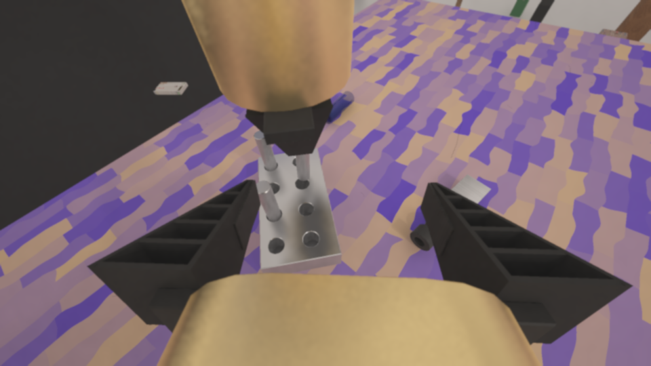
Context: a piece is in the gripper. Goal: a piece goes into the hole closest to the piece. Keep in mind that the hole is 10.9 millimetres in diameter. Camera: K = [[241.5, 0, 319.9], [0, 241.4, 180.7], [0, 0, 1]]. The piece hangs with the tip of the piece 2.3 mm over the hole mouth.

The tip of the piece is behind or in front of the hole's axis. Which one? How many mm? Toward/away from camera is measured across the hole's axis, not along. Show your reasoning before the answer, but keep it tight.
Lower end at (303, 176), hole at (302, 183)
Gap along the axis ≈ 2.3 mm
Pushed straight in, it lands at (304, 177)
Its miss has a component of 5.1 px away from the viewer
Scale that way ≈ 1.01 px/mm
Offset = 5.1 / 1.01 = 5.0 mm
Final answer: 5.0 mm behind
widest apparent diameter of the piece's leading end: 11 px
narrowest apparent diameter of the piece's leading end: 9 px
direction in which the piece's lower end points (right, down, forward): [-0.02, 0.60, 0.80]
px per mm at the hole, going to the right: 1.3
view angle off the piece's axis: 38°
